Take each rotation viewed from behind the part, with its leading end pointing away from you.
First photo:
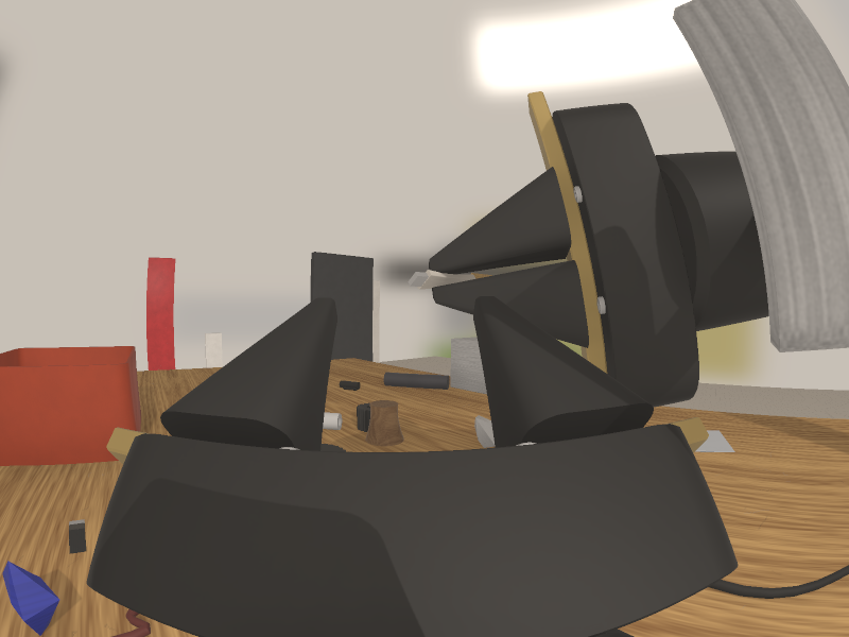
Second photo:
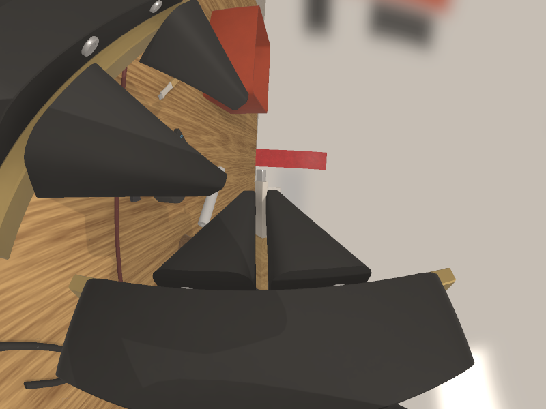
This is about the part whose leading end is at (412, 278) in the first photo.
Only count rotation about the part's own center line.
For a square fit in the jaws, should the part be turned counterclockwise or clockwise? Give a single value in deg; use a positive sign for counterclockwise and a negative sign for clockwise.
29
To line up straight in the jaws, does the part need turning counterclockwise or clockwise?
counterclockwise
